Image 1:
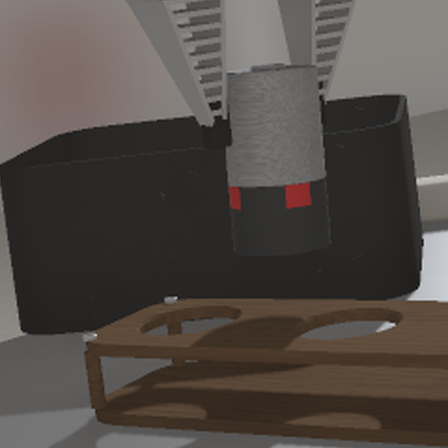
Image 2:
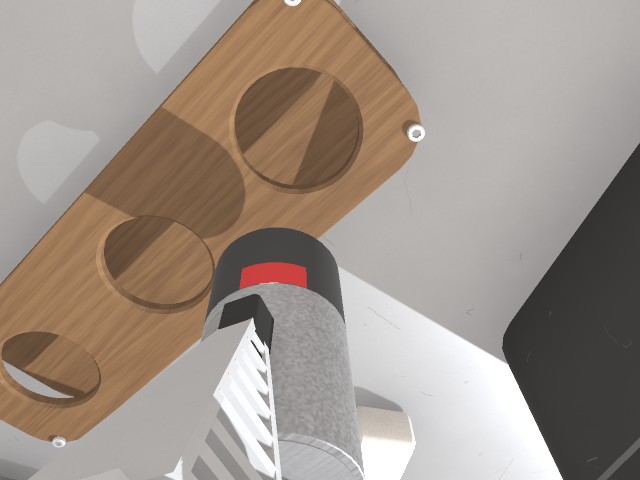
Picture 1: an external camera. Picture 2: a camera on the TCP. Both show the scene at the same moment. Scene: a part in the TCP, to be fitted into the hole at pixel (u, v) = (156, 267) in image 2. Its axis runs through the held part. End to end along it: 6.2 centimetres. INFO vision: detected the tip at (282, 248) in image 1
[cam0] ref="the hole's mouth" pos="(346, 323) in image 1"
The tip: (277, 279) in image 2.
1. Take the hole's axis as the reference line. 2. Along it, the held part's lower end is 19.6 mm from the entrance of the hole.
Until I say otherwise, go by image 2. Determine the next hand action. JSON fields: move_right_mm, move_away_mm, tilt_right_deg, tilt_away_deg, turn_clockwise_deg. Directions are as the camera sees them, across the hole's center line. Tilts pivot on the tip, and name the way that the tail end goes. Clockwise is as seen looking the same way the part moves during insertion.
{"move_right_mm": -33.7, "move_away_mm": 20.1, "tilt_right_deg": -2, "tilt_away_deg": -2, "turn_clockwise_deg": 0}
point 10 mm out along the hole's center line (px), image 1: (343, 292)
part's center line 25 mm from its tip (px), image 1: (276, 174)
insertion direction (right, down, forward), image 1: [0.12, 0.99, 0.07]
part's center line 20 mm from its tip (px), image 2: (275, 330)
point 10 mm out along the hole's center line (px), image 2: (147, 286)
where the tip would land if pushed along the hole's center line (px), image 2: (280, 242)
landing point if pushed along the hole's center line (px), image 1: (289, 304)
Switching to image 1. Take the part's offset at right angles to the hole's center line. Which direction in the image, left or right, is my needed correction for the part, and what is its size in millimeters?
Right, 18 mm
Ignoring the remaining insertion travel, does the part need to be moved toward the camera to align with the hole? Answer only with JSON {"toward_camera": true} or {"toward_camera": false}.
{"toward_camera": true}
